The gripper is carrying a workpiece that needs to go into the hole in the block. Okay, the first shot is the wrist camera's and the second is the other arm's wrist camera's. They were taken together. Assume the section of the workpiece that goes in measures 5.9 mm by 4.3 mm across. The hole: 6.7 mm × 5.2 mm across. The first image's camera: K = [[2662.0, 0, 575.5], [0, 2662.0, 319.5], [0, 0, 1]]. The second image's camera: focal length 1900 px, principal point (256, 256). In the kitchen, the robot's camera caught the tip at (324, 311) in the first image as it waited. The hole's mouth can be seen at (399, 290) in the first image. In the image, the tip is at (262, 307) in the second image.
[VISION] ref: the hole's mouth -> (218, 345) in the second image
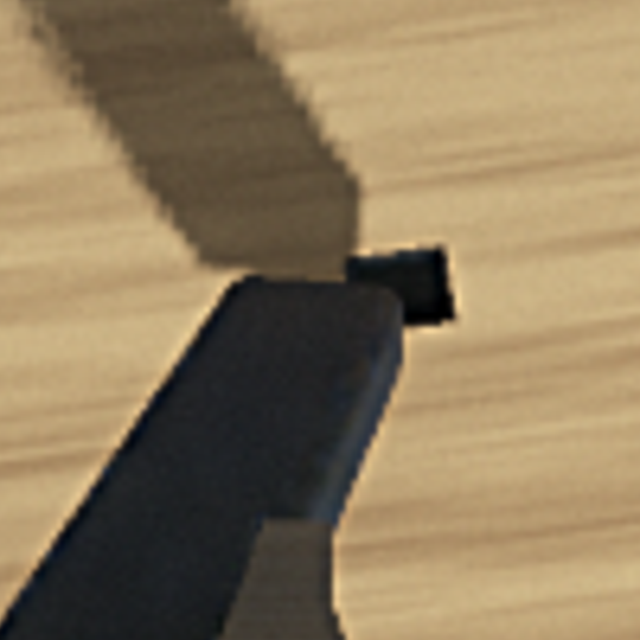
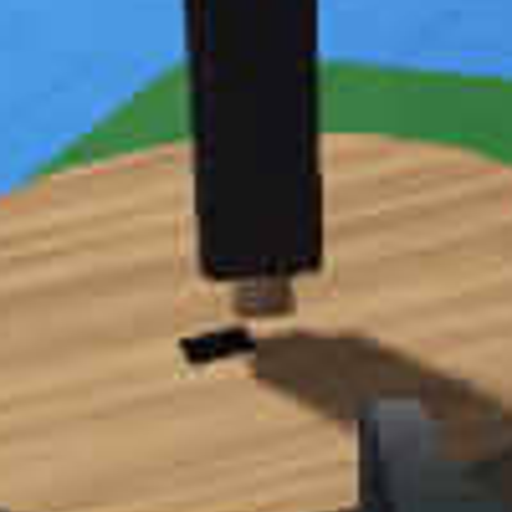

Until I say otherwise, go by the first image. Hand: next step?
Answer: Swing the workpiece's rear end 3 deg right, pivoting on its tip. Twist it 12 deg counterclockwise, as seen from its rear end. Shift the workpiece 5 mm right and 2 mm towards the camera. Then push it straight in.
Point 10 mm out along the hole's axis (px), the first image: (389, 331)
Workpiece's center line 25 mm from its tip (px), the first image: (259, 431)
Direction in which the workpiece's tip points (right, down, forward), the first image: [0.06, -0.29, 0.96]
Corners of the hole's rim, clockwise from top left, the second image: (179, 341), (242, 325), (257, 349), (192, 364)
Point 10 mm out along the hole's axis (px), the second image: (207, 257)
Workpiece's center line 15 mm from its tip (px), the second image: (256, 171)
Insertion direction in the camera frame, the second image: [0.10, 0.88, 0.46]
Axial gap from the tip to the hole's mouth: 3 mm
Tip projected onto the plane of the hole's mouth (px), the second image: (265, 334)
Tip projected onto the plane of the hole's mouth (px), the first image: (328, 298)
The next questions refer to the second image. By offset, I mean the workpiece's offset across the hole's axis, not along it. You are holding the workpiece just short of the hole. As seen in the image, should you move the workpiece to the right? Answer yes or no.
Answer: No
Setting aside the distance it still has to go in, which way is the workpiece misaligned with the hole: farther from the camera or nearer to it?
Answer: Farther
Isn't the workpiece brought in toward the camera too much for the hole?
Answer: No
